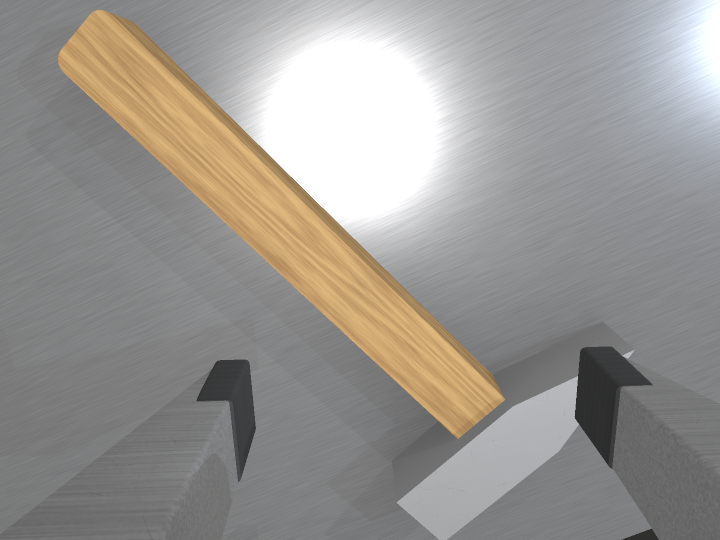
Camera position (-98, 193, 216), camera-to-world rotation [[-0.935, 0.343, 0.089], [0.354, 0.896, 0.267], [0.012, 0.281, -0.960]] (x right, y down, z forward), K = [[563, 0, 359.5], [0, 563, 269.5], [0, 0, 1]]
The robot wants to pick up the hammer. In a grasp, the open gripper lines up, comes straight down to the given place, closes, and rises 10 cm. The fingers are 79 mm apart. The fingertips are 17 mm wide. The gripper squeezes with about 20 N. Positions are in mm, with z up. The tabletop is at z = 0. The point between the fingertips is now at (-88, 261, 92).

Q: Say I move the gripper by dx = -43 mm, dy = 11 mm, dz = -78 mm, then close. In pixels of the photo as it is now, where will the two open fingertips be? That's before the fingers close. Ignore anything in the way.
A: (405, 281) and (616, 273)

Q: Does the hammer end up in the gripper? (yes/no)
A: no

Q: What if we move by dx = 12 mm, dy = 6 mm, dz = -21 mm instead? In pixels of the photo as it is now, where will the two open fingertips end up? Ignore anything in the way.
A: (235, 389) and (513, 379)

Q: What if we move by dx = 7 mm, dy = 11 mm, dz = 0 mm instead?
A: (244, 440) and (559, 429)
